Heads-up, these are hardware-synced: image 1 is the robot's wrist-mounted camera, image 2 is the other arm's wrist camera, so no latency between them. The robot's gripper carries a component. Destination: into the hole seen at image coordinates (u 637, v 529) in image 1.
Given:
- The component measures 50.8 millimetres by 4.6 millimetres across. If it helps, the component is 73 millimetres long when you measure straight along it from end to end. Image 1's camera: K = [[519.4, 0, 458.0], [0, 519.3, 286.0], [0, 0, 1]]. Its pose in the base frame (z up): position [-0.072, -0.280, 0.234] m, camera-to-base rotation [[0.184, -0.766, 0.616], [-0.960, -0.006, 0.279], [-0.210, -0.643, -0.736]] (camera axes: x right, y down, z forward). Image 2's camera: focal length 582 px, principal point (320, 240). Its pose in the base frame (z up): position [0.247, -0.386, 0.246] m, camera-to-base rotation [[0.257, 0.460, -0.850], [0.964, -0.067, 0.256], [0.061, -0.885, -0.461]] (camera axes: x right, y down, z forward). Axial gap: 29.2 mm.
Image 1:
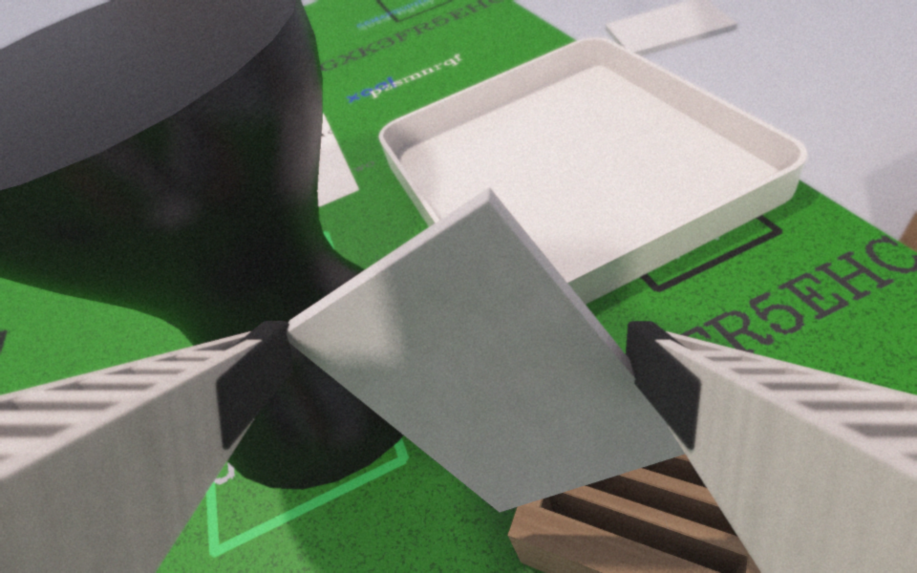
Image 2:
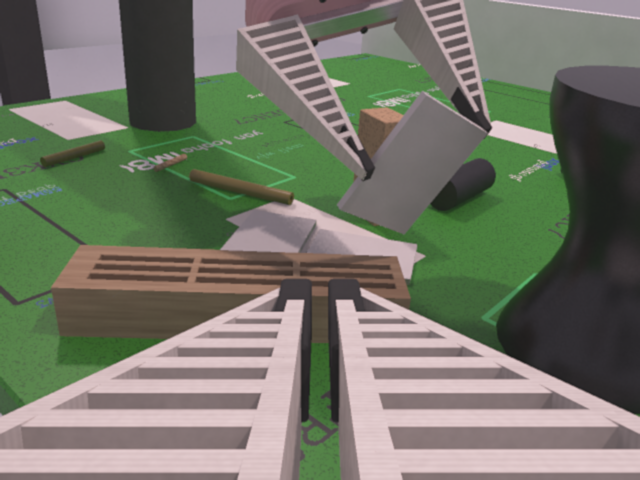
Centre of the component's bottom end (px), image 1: (587, 476)
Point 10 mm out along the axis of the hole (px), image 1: (639, 518)
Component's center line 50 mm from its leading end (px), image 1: (454, 346)
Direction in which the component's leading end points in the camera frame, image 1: [0.62, 0.66, 0.42]
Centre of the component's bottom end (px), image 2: (371, 220)
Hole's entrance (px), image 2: (345, 265)
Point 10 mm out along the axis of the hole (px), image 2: (346, 250)
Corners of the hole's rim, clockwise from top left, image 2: (299, 261), (389, 264), (391, 269), (300, 266)
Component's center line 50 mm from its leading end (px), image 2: (428, 148)
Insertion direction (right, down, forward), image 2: [-0.06, 0.89, 0.46]
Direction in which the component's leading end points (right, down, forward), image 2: [-0.56, 0.74, 0.39]
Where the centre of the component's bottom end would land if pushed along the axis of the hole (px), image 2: (366, 265)
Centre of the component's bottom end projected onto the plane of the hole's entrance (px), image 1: (590, 515)
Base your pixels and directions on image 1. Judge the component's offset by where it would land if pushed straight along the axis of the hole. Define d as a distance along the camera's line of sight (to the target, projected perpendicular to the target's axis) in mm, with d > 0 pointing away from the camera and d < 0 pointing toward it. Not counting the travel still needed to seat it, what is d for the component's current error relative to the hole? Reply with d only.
2
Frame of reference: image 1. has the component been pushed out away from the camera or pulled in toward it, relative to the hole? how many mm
pushed out away from the camera, 2 mm
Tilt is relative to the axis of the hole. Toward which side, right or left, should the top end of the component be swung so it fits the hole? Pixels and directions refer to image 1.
right
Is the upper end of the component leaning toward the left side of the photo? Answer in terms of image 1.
Yes
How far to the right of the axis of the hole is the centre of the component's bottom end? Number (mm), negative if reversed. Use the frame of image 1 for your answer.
-12
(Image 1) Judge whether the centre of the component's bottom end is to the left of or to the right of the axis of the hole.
Left
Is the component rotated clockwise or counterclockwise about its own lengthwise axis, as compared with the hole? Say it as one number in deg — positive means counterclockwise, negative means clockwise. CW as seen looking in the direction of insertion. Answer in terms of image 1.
23
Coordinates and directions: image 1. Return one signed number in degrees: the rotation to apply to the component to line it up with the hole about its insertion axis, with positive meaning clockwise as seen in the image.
23
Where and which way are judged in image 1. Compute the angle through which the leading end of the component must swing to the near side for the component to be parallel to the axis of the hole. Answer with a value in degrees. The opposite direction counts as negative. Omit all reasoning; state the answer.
-8
